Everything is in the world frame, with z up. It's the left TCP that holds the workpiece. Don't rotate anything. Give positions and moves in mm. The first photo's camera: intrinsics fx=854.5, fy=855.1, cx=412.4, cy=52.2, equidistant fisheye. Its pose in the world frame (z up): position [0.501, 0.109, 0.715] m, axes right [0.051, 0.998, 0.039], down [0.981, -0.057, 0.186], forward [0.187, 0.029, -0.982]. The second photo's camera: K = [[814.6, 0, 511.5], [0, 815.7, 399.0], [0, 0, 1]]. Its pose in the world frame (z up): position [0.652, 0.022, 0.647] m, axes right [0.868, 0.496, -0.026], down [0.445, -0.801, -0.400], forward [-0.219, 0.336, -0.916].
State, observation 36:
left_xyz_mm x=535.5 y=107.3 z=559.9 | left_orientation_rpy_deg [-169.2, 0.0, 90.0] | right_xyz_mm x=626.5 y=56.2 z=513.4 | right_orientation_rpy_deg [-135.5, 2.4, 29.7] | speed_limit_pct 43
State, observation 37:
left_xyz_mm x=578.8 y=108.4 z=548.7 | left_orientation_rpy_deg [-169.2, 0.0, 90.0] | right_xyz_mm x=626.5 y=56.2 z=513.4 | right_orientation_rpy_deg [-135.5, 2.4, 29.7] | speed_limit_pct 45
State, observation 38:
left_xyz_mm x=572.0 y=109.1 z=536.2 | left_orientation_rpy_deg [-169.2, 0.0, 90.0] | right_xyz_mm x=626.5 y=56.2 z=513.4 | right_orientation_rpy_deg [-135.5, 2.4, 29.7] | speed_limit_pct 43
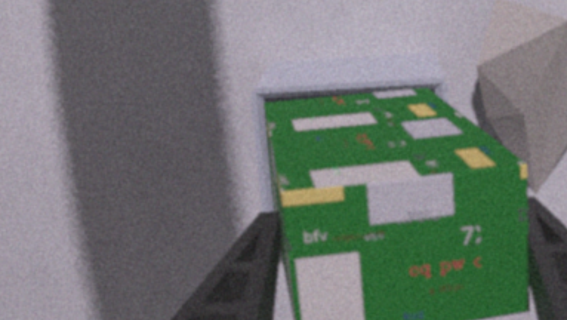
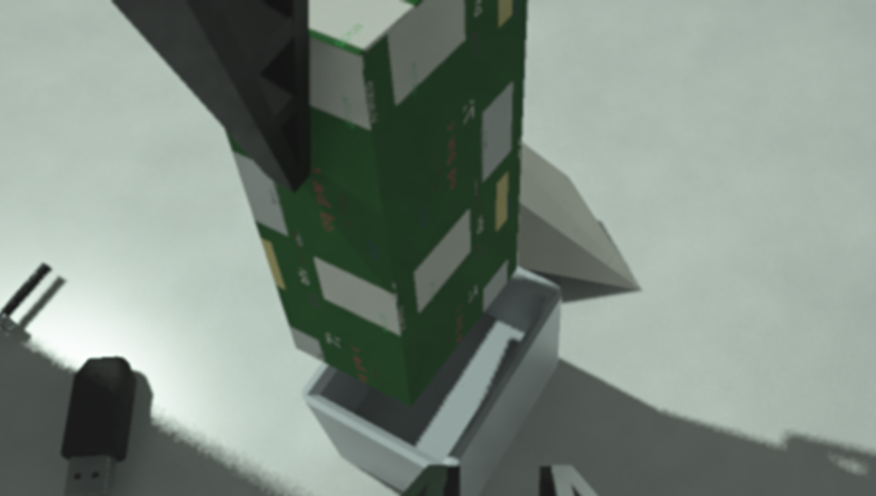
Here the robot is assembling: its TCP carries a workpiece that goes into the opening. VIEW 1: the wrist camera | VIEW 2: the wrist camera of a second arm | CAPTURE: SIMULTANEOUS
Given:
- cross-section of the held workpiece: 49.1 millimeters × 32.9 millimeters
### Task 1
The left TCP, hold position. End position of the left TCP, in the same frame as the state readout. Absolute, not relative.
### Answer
x=572.0 y=109.1 z=536.2
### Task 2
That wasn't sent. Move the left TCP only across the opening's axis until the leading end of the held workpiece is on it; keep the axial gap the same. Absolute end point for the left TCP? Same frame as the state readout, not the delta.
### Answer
x=577.4 y=109.2 z=536.2
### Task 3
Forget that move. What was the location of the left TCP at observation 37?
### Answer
x=578.8 y=108.4 z=548.7
